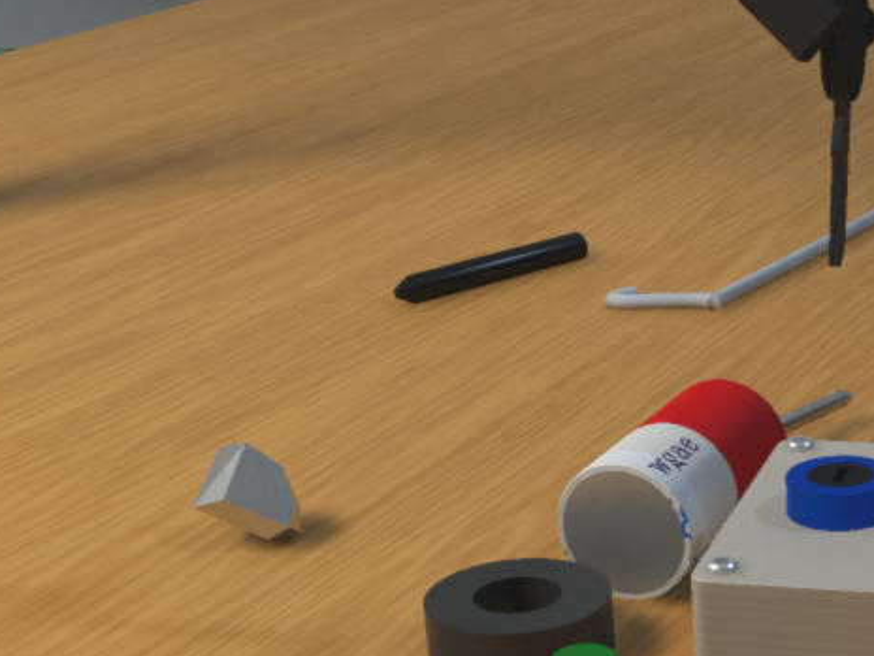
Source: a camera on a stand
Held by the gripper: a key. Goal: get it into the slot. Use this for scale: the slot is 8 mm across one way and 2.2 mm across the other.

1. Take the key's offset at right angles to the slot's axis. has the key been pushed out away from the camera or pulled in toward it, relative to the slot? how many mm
pulled in toward the camera, 3.4 mm
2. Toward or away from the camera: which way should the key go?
Away from the camera
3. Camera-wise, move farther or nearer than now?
Farther
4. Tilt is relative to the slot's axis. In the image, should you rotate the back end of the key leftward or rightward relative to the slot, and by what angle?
Leftward, 3.8°
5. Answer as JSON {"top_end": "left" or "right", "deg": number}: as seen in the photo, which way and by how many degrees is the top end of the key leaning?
{"top_end": "right", "deg": 3.8}
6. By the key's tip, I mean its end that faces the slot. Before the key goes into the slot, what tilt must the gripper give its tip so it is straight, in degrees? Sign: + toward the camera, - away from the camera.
-12.5°
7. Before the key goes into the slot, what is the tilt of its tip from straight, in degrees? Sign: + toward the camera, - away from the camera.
+12.5°
